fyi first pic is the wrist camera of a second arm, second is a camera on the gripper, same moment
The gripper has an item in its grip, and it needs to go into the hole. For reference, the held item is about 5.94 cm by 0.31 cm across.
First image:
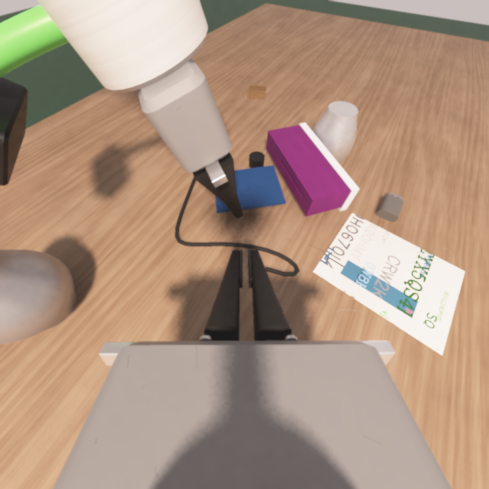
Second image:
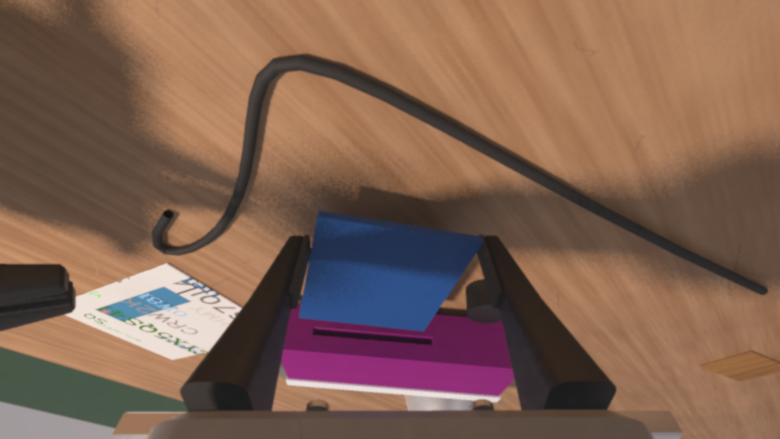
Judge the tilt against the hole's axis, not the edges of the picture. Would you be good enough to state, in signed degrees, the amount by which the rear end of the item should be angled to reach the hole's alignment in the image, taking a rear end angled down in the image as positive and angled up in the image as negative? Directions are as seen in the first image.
+5.1°
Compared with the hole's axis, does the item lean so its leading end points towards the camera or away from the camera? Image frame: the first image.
towards
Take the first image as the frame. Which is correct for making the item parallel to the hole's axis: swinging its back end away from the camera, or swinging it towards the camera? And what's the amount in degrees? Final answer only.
towards, 9.5 degrees
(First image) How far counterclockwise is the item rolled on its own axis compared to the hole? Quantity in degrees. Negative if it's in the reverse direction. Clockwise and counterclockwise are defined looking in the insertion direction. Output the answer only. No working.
3.8
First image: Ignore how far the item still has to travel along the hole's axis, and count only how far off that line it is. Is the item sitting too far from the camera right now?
No
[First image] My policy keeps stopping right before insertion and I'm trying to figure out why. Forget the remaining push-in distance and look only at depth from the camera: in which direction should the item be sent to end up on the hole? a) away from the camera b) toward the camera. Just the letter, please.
a
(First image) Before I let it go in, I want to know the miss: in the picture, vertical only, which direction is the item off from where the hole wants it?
Down
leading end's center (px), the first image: (279, 183)
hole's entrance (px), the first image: (291, 177)
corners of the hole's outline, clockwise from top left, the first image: (280, 159), (303, 195), (302, 197), (280, 161)
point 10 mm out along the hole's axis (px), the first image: (282, 179)
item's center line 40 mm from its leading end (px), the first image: (242, 188)
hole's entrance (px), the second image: (373, 336)
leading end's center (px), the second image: (363, 322)
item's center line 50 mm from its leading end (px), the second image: (389, 260)
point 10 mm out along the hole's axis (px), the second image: (373, 327)
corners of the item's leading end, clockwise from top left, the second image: (299, 312), (423, 325), (423, 331), (298, 318)
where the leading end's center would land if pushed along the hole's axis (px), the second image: (362, 336)
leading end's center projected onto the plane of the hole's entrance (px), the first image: (293, 180)
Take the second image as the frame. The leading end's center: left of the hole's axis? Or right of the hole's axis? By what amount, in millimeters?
left, 5 mm
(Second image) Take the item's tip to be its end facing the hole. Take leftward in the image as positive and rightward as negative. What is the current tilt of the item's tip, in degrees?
10.3°
